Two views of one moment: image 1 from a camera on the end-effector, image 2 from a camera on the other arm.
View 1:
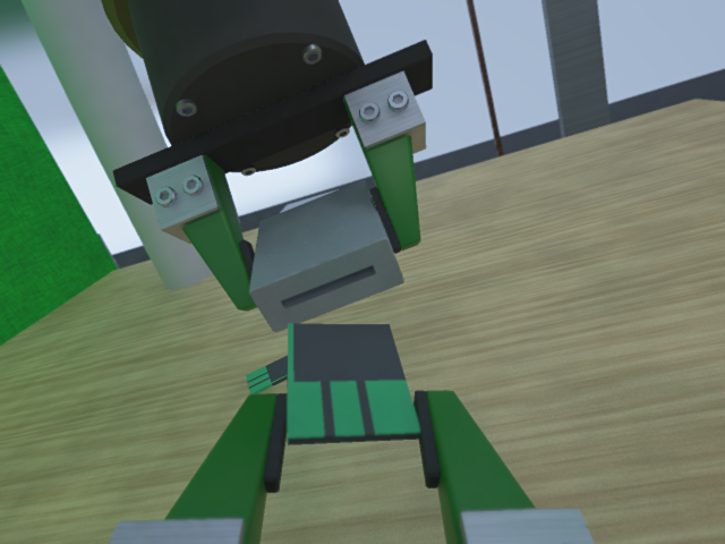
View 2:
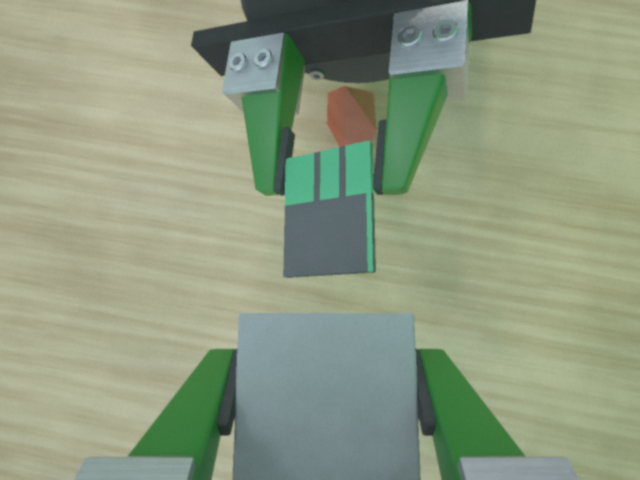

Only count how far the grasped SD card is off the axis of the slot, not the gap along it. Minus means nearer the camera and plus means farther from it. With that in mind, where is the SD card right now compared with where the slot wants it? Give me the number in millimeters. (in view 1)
+5.6 mm
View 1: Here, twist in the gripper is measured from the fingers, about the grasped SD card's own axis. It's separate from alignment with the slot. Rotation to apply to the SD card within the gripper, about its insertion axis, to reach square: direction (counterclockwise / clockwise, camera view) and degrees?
counterclockwise, 6°
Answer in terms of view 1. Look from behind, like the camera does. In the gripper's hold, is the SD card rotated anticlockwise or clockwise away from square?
It's rotated clockwise by 6 degrees.
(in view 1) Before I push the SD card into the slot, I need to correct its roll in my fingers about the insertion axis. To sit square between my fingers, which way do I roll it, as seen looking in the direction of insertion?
Counterclockwise
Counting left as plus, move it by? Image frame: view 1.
1.4 mm
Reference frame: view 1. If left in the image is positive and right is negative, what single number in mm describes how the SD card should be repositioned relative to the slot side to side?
+1.4 mm
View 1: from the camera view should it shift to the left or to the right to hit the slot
to the left
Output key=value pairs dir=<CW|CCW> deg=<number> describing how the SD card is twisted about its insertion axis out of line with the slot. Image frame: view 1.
dir=CW deg=27
